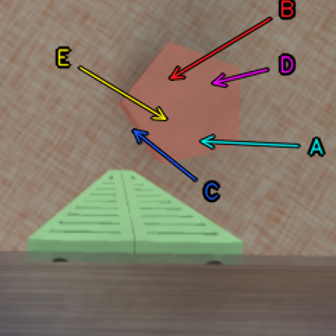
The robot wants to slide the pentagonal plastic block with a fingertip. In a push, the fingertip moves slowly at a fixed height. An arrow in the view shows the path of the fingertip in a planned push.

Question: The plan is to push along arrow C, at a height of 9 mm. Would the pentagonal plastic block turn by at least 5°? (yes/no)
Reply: yes
